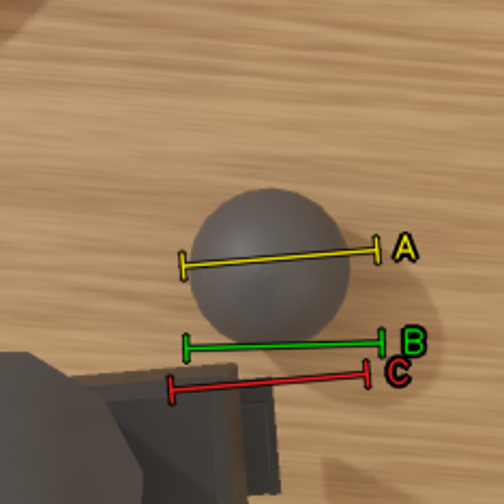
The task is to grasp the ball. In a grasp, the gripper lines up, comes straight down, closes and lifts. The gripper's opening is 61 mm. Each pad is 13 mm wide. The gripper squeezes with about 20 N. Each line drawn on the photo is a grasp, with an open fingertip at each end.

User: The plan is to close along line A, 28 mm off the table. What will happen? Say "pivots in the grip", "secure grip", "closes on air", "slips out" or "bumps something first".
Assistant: secure grip
